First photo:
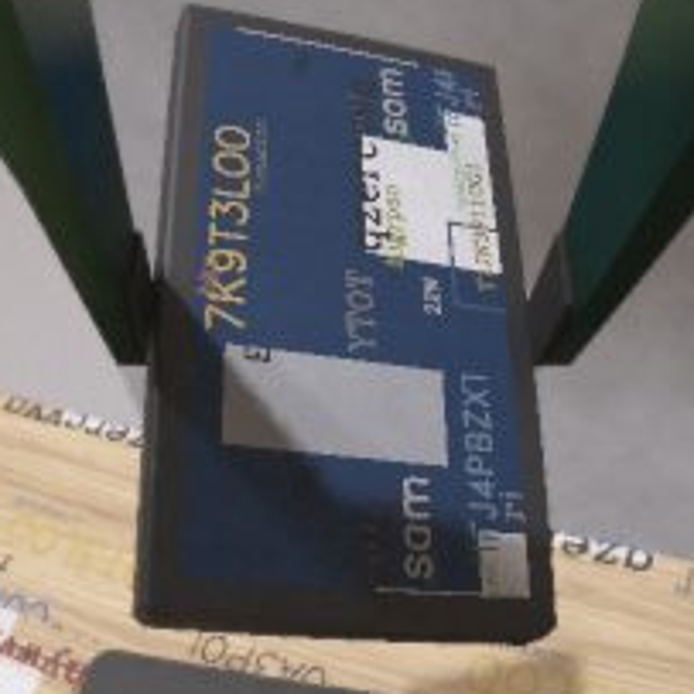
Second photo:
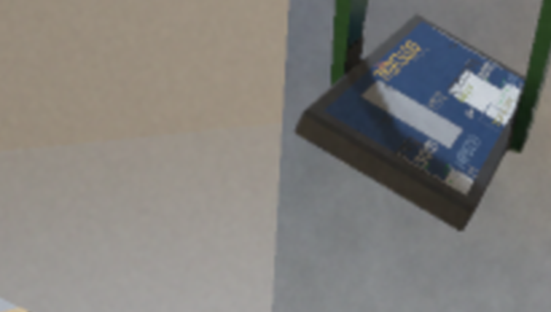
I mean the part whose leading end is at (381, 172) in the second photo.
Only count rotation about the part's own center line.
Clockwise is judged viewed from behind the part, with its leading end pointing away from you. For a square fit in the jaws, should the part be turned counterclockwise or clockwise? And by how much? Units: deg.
clockwise, 16°

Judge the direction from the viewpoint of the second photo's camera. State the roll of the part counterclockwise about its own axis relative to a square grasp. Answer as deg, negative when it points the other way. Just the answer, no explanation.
-16

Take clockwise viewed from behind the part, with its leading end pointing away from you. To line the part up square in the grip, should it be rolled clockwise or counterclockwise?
clockwise
